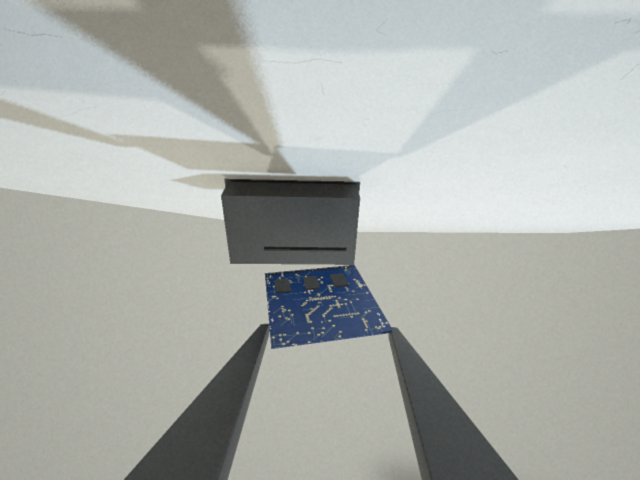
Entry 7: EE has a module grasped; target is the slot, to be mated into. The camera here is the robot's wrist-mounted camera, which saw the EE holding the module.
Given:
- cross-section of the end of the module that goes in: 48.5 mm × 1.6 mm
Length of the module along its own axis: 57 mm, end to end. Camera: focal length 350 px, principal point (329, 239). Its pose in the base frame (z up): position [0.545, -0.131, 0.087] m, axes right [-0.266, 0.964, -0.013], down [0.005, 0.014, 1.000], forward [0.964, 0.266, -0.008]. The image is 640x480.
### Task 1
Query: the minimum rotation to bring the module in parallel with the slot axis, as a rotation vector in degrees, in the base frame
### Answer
[3, 10, 8]
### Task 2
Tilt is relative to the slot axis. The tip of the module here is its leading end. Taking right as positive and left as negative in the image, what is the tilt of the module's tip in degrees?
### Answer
-9°
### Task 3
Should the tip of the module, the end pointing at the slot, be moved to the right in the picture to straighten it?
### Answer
Yes
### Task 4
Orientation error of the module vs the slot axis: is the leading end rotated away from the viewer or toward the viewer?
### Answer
away
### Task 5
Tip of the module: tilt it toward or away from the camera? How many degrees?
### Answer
Toward, 9°
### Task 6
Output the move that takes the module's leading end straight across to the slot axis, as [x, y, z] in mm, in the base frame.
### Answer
[2.5, -3.1, 2.7]
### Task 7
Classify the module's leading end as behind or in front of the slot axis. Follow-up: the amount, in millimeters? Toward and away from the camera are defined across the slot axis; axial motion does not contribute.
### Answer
3.3 mm in front
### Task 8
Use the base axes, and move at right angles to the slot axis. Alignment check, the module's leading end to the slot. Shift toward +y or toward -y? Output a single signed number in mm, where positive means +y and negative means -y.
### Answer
-3.1
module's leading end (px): (310, 269)
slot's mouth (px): (305, 249)
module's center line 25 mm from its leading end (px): (319, 295)
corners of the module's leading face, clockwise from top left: (265, 272), (353, 264), (353, 267), (265, 275)
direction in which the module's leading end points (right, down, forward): [-0.21, -0.40, 0.89]
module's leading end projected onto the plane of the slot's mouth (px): (311, 244)
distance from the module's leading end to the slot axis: 4.8 mm
